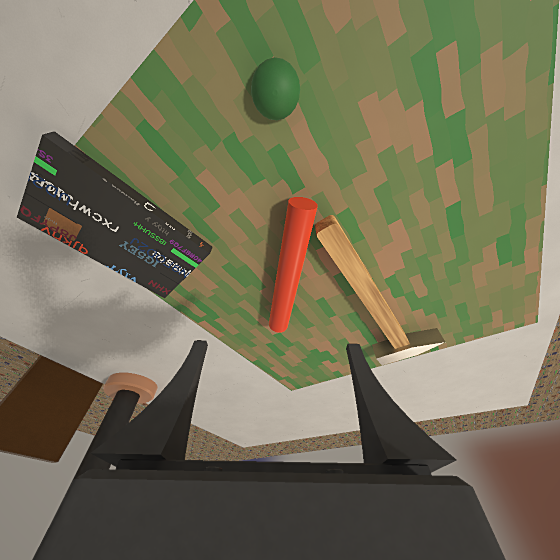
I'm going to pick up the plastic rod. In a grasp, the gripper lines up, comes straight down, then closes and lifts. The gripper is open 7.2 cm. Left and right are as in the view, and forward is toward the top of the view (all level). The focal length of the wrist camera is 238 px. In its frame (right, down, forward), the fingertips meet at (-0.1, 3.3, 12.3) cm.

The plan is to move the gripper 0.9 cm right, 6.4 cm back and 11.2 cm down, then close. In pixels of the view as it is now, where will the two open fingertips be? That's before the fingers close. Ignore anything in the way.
(254, 285) and (323, 287)

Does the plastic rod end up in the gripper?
No

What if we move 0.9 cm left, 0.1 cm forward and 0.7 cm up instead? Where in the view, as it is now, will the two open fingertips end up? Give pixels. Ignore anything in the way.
(184, 352) and (331, 356)

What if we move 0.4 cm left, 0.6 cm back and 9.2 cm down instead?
(230, 250) and (317, 252)

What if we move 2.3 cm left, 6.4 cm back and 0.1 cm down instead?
(193, 394) and (296, 396)

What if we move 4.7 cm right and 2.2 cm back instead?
(297, 365) and (422, 367)

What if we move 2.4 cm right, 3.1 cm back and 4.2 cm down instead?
(261, 318) and (359, 320)

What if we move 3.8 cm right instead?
(280, 343) and (420, 346)

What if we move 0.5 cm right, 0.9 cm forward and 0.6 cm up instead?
(211, 342) and (363, 345)

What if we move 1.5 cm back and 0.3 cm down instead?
(213, 353) and (340, 356)
